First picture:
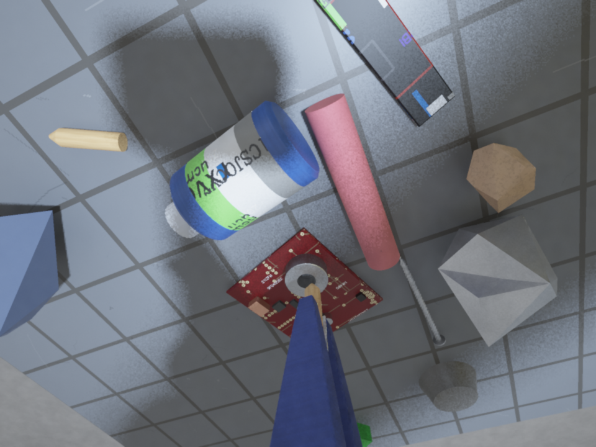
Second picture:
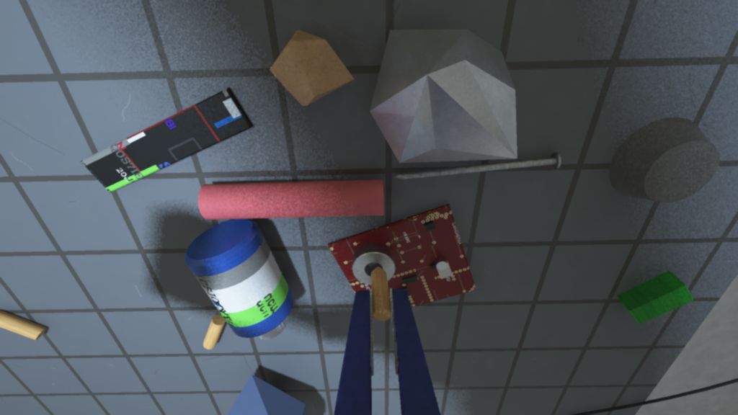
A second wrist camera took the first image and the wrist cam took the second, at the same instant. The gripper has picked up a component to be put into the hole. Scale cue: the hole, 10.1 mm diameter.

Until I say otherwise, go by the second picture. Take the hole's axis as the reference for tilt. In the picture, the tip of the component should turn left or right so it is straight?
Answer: right
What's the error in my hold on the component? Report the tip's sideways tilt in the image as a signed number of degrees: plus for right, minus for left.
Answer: -2°
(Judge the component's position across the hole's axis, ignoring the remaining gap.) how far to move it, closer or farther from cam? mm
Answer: farther, 2.1 mm
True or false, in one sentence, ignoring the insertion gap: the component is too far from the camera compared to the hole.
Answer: False, it is not too far from the camera.
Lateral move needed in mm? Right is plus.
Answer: -2.3 mm
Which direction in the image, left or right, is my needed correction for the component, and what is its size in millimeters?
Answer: Left, 2.3 mm
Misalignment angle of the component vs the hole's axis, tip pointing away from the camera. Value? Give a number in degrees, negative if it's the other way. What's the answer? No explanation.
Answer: 0
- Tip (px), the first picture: (311, 284)
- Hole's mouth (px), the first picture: (306, 281)
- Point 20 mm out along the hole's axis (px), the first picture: (306, 308)
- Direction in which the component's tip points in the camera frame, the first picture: [-0.02, -0.54, 0.84]
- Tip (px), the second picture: (378, 268)
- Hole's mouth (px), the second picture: (373, 269)
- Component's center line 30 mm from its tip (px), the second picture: (382, 312)
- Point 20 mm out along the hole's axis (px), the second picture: (374, 297)
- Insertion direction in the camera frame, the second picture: [0.00, -0.51, 0.86]
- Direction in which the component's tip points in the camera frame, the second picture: [-0.04, -0.51, 0.86]
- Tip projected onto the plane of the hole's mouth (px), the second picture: (378, 266)
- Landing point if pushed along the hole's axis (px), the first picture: (311, 283)
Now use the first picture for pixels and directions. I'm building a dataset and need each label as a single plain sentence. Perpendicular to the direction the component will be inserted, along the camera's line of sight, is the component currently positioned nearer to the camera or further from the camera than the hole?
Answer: It is positioned further from the camera.
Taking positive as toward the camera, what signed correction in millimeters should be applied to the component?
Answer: +1.3 mm
